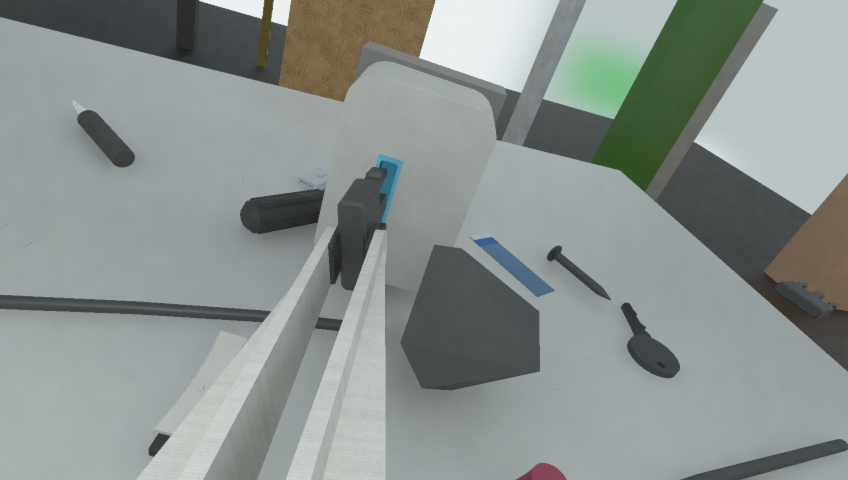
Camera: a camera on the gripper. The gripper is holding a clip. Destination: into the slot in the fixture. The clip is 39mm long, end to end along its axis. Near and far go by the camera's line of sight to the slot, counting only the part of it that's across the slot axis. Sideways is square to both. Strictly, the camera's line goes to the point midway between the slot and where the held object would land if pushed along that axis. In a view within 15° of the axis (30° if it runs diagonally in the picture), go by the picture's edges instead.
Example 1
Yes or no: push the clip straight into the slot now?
No. Tilt the clip's tail end 3.8° right, pivoting on its leading end. Turn it 14.6° clockwise, as seen from its tail end. Then guide it straight in.
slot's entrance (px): (380, 196)
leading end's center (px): (379, 199)
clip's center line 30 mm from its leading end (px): (359, 236)
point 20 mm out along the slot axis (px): (371, 220)
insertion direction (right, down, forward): [0.08, -0.51, 0.86]
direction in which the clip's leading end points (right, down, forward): [0.14, -0.49, 0.86]
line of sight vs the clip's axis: 27.6°
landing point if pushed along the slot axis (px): (379, 197)
